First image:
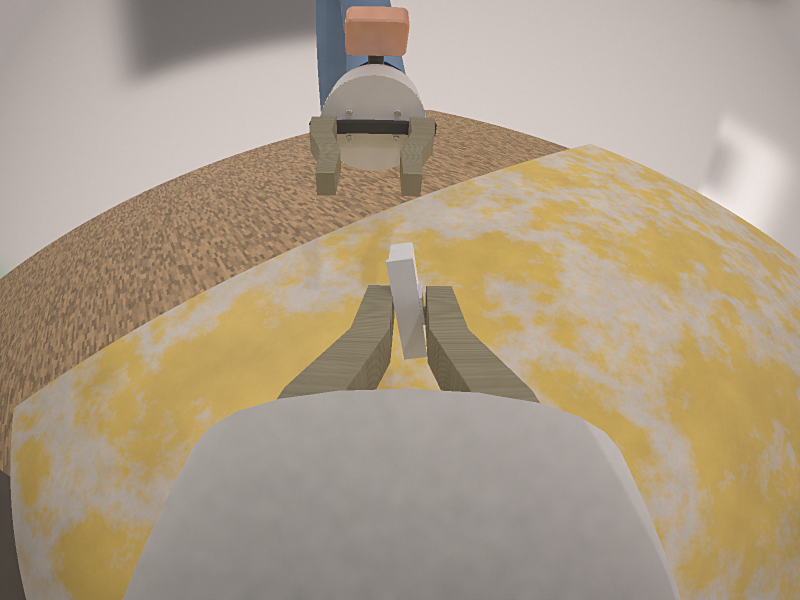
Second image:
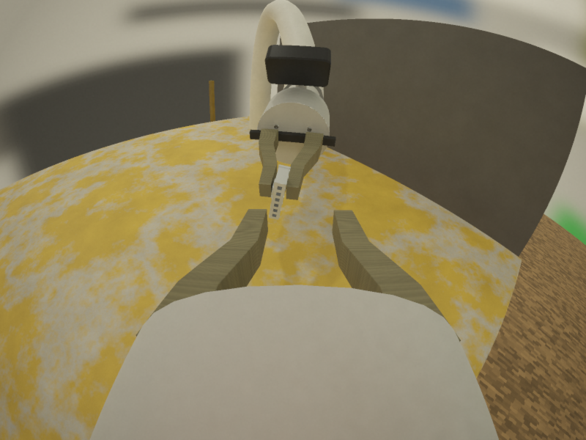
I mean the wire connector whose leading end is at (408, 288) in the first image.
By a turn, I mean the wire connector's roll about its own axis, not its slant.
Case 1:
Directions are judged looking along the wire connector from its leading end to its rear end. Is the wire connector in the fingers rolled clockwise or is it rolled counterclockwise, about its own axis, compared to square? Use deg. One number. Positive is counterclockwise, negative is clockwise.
-9
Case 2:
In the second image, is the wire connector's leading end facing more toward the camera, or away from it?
toward
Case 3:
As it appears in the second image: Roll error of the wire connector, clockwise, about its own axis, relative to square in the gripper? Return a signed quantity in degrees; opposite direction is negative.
+9
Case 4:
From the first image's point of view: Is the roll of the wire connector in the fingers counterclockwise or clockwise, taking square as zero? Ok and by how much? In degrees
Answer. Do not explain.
9 degrees counterclockwise
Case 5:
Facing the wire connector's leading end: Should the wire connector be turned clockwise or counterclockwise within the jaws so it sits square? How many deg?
9 degrees counterclockwise
